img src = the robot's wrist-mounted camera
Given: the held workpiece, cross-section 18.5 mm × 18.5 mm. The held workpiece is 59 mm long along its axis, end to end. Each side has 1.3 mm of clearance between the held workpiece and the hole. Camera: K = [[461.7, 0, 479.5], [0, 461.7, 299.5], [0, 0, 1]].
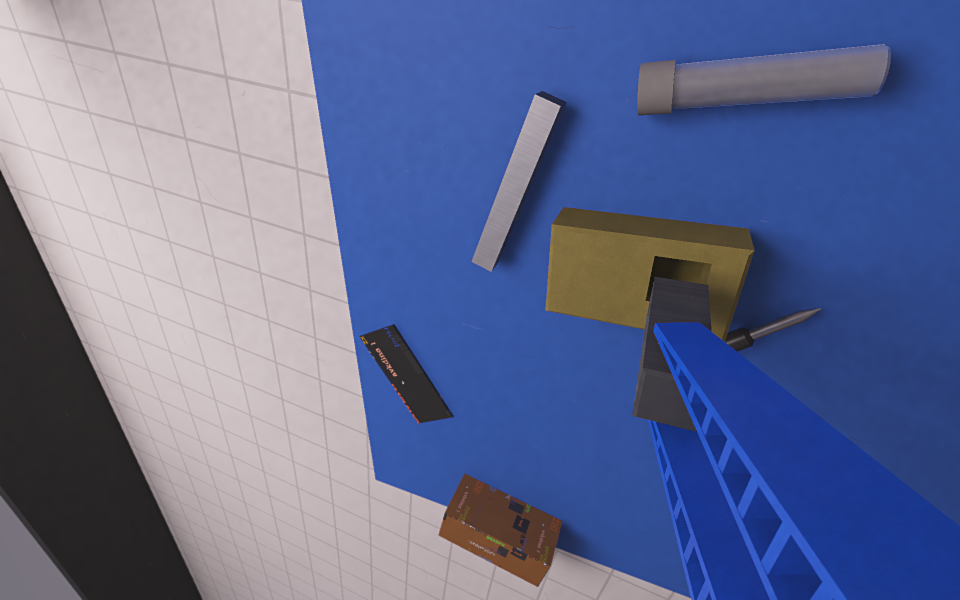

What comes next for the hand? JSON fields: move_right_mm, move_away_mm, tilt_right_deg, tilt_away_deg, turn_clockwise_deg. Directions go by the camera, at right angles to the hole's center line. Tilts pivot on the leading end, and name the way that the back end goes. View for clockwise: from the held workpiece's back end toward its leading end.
{"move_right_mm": 0.1, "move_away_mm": -0.4, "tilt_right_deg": 0, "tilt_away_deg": 0, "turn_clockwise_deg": 0}
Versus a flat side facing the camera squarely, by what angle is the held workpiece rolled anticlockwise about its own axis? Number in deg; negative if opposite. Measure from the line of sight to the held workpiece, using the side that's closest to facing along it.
-8.8
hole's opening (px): [677, 283]
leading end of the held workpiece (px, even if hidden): [676, 300]
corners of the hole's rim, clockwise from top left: [654, 255], [711, 263], [699, 310], [645, 300]
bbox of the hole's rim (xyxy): [645, 255, 711, 310]
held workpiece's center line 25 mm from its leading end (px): [674, 336]
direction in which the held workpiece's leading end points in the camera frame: [0.36, -0.49, 0.80]
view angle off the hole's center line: 27.1°
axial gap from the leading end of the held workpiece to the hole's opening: 14 mm
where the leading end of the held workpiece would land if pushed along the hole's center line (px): [676, 284]
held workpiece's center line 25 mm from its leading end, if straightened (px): [674, 336]
